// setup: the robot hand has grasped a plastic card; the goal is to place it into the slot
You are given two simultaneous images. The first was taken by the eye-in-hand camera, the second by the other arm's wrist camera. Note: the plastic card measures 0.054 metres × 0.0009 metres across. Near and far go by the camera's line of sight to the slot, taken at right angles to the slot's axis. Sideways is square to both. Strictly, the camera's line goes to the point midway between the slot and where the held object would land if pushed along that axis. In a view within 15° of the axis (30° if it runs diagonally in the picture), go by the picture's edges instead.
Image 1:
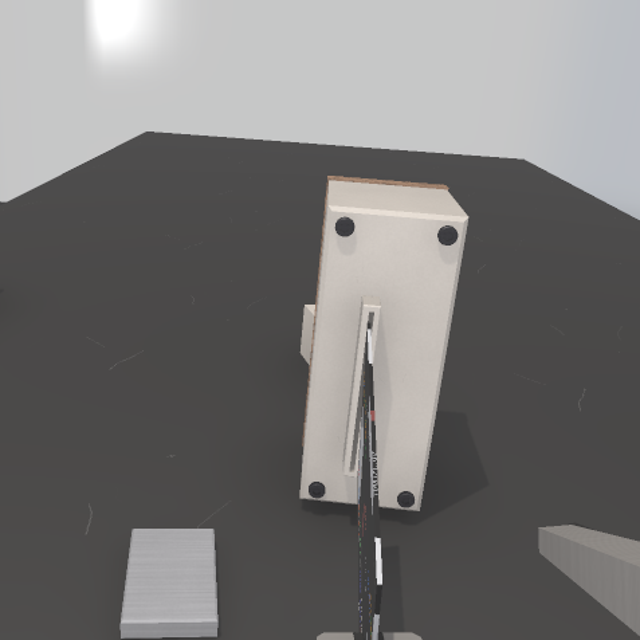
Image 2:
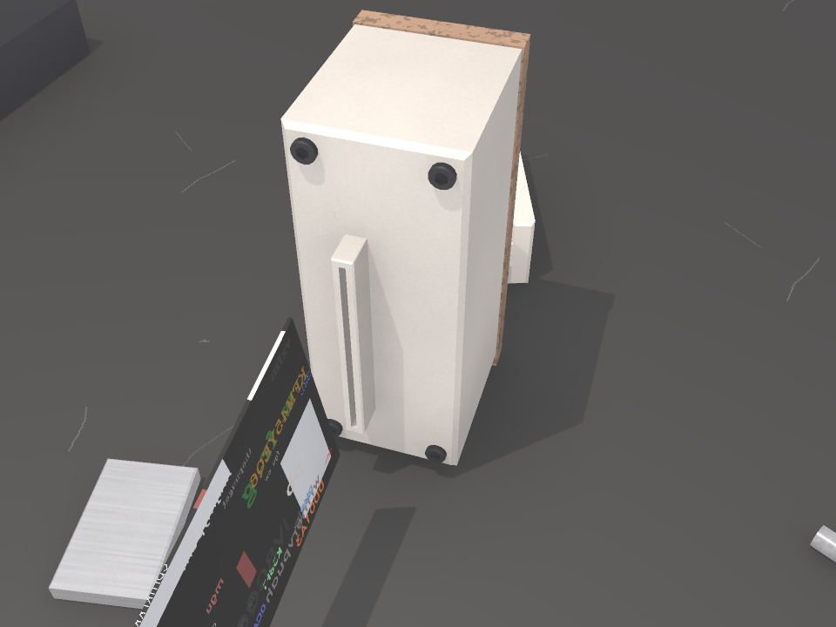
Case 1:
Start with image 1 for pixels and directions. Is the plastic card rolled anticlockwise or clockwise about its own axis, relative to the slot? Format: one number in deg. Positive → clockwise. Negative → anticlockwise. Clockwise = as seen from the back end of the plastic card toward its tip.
-4
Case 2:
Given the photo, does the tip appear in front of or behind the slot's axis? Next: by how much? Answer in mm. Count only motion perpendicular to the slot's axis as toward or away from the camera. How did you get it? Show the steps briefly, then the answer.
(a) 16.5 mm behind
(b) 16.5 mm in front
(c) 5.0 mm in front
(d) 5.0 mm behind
Image 1: tip at (363, 405), slot at (361, 395)
Image 2: tip at (317, 392), slot at (348, 354)
Let g be the gap along the axis, d the offset away from image 1's camera, and s the offset to the right in image 1
s ≈ 0.4 mm
In image 1 it looks 3.0 mm out along the axis: 0.44 g + 0.9 d = 3.0
In image 2 it looks 10.5 mm out along the axis: 0.78 g + 0.54 d - 0.33 s = 10.5
Solving: g = 17.1 mm, d = -5.0 mm
So: c
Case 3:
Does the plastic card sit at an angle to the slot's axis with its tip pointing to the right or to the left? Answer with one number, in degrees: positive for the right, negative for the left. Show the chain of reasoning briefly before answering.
Tip at (363, 405)
50 mm back along its center line: (366, 539)
If it were straight, that would be at (372, 511)
The difference has a component of 7.9 px to the left
At about 4.59 px/mm, that's 7.9 / 4.59 = 1.7 mm
Its back end leans asin(1.7 / 50) = 2° that way, so its tip points to the right
So: 2
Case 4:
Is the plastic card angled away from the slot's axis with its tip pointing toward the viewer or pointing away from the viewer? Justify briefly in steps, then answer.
Tip at (363, 405)
50 mm back along its center line: (366, 539)
If it were straight, that would be at (372, 511)
The difference has a component of 29.2 px away from the viewer
At about 3.84 px/mm, that's 29.2 / 3.84 = 7.6 mm
Its back end leans asin(7.6 / 50) = 9° that way, so its tip points toward the viewer
So: Toward
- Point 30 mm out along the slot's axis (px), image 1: (365, 445)
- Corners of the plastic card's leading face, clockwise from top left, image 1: (366, 327), (370, 327), (360, 475), (357, 475)
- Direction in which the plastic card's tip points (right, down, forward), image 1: [0.11, -0.49, 0.87]
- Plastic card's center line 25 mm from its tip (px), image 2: (272, 492)
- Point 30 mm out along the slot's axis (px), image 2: (299, 452)
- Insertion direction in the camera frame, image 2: [0.30, -0.66, 0.69]
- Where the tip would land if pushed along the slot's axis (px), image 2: (345, 338)
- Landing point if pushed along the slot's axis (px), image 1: (361, 379)
